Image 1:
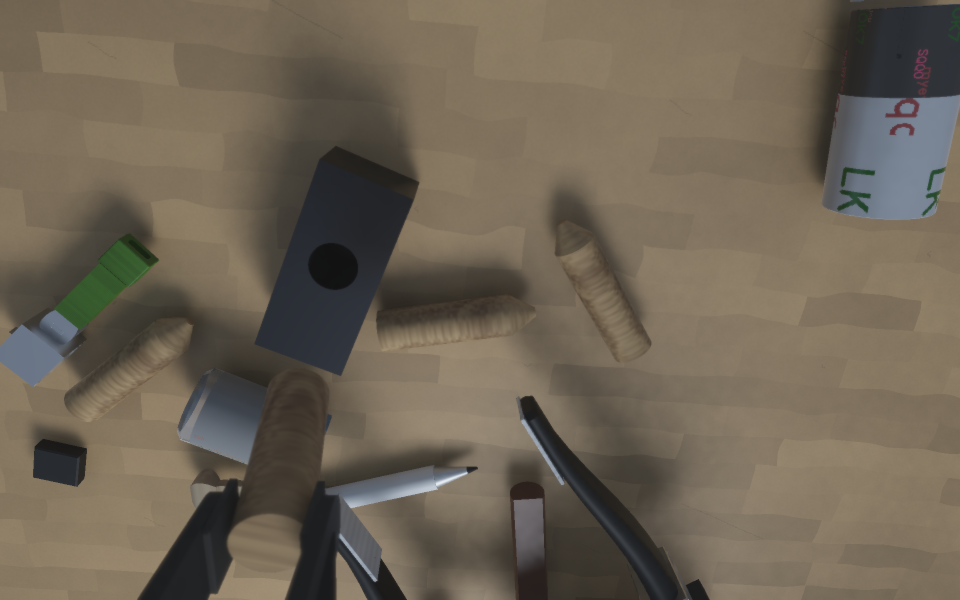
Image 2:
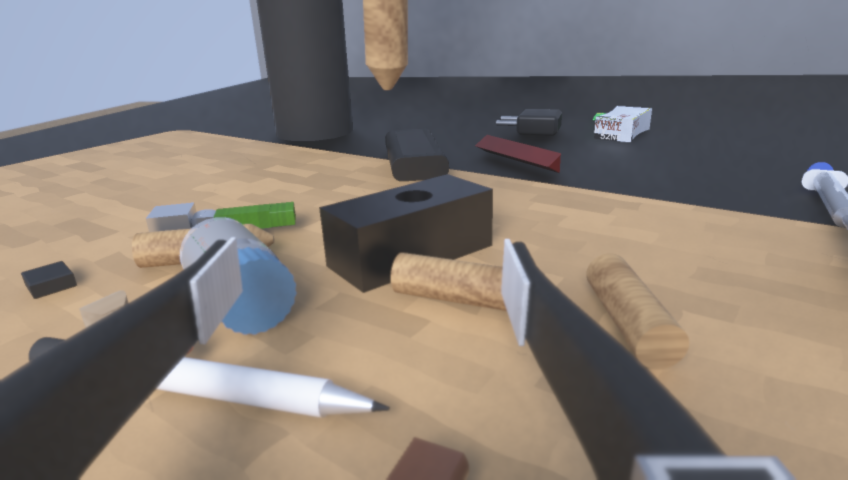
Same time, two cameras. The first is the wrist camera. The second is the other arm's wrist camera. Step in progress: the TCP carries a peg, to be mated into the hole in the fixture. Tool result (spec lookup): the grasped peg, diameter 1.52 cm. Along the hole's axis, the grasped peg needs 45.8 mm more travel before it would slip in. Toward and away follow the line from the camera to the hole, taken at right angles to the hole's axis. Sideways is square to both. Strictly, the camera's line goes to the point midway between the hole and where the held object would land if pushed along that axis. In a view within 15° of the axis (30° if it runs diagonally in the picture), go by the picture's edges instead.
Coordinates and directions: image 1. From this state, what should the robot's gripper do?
Swing the peg's back end 8° to the left, pivoting on its tip. Move the peg 6 mm to the left and 12 mm toward the viewer. Then push it straight in.
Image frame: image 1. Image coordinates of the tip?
(302, 373)
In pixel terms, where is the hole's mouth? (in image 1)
(333, 266)
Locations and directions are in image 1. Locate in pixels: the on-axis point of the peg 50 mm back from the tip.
(275, 515)
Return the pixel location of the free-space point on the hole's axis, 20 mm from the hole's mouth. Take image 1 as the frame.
(320, 288)
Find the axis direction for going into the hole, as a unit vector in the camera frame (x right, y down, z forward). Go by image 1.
[-0.02, -0.37, 0.93]
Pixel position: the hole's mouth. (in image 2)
(414, 196)
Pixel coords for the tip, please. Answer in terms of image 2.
(387, 88)
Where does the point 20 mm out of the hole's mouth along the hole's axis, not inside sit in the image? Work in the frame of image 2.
(411, 149)
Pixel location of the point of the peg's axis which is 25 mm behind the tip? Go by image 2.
(385, 15)
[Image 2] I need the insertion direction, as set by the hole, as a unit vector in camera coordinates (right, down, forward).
[0.04, 0.92, 0.39]
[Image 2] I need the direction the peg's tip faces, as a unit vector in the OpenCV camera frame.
[-0.01, 0.85, 0.52]
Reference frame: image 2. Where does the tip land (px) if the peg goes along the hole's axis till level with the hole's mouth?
(394, 206)
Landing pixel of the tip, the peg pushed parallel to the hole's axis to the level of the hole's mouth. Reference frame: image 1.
(334, 307)
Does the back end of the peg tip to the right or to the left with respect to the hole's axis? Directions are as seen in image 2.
Right
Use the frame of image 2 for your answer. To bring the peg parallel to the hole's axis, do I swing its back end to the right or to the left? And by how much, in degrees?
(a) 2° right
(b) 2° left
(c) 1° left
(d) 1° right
b
